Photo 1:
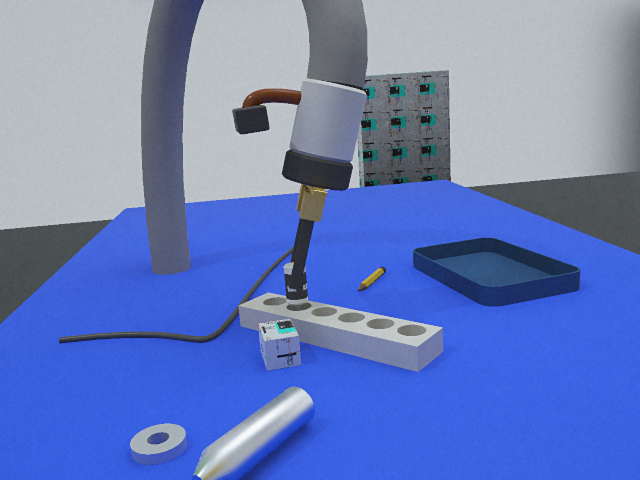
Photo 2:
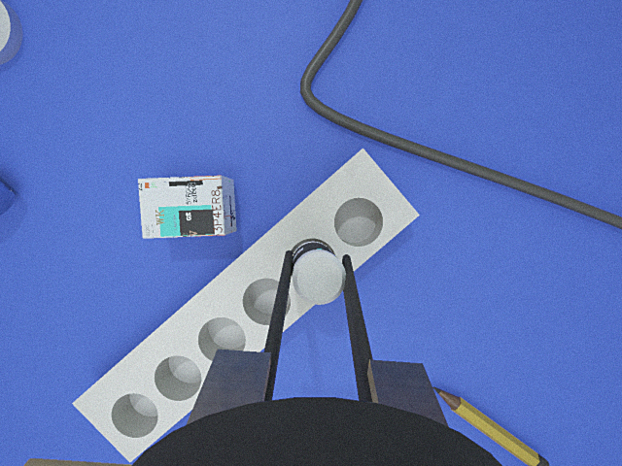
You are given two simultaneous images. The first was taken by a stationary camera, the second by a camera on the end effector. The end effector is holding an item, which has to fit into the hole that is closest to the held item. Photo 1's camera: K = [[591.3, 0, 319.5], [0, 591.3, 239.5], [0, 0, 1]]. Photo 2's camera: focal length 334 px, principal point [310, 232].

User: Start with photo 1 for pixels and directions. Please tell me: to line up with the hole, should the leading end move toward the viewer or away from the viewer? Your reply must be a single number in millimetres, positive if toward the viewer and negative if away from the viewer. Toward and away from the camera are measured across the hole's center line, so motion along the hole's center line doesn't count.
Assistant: 0.0

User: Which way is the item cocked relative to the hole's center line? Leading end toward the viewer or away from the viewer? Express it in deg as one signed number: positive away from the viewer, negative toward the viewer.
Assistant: -3.8

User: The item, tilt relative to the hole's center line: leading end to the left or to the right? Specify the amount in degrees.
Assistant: 0.0°
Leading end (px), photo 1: [297, 302]
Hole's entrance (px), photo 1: [298, 306]
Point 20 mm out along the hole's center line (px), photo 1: [297, 288]
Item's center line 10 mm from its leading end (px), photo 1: [296, 293]
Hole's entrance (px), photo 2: [312, 262]
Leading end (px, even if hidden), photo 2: [312, 261]
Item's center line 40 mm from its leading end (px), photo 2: [319, 278]
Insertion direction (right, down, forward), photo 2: [0.00, -0.08, 1.00]
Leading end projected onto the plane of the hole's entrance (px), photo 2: [312, 260]
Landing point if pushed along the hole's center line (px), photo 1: [297, 306]

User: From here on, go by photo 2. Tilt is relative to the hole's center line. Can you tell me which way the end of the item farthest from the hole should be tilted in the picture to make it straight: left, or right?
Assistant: Left

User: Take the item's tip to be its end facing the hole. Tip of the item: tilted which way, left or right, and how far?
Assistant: 3.8° to the left
